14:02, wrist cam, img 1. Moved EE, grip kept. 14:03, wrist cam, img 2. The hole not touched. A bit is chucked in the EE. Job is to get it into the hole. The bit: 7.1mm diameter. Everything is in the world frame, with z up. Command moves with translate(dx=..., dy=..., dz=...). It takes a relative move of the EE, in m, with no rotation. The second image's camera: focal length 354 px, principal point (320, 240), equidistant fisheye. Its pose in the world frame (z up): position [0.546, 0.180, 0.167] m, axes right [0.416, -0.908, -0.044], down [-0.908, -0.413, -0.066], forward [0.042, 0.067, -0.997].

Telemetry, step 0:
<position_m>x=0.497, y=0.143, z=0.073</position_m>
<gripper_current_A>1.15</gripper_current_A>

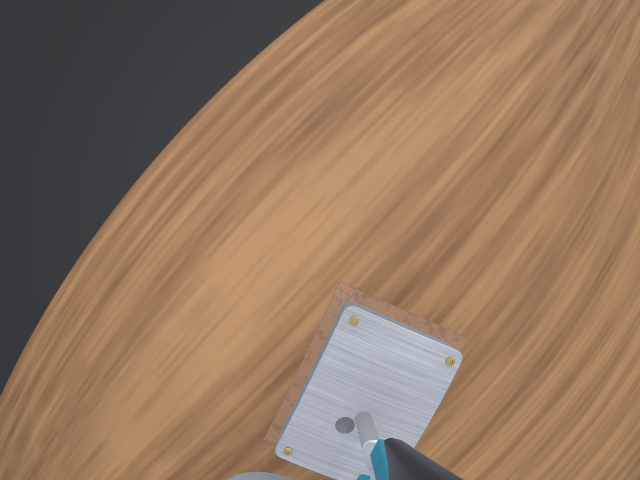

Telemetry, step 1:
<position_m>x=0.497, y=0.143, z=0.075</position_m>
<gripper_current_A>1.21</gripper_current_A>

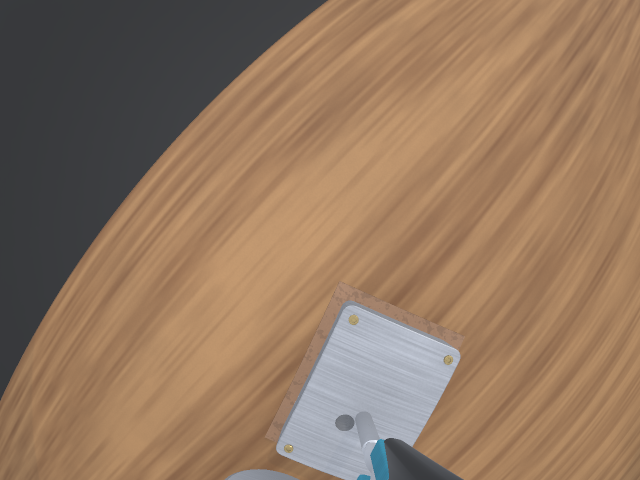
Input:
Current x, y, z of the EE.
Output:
x=0.497, y=0.143, z=0.075

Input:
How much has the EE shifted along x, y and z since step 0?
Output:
x=0.000, y=0.000, z=0.002

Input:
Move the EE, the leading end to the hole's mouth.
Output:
translate(dx=-0.006, dy=0.006, dz=-0.003)
